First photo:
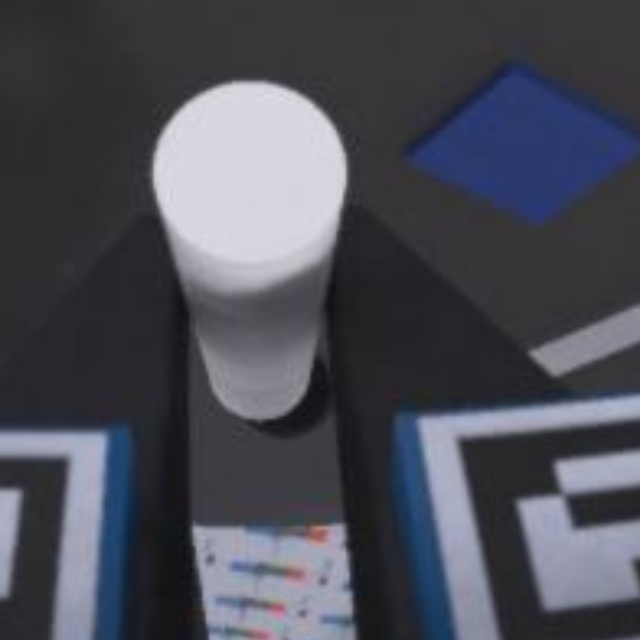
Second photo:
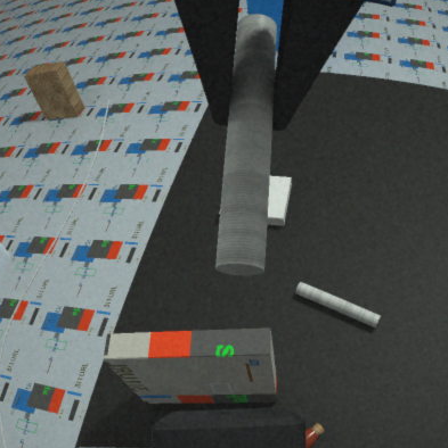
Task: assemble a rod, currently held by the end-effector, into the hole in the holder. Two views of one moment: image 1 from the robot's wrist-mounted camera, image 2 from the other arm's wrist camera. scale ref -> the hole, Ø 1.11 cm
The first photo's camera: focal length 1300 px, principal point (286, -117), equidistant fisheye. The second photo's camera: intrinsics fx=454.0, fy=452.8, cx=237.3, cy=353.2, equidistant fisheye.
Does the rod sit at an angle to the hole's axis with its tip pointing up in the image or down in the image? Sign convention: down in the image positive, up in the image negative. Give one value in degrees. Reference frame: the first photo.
0
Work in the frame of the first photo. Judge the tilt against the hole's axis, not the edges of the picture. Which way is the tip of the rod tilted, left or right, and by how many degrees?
Left, 6 degrees
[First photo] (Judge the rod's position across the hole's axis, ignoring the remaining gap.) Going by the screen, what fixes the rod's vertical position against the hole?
Bring it higher
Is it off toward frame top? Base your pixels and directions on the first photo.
No
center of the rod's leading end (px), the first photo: (259, 371)
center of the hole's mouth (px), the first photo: (285, 387)
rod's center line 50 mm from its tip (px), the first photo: (253, 253)
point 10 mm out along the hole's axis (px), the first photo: (277, 375)
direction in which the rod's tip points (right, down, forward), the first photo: [-0.01, 0.51, 0.86]
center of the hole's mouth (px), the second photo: (244, 411)
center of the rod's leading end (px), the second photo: (240, 270)
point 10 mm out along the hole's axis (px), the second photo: (242, 364)
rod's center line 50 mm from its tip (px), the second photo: (253, 76)
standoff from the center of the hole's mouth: 29.5 mm
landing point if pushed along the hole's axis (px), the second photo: (246, 412)
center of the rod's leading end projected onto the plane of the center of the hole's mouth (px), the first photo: (287, 407)
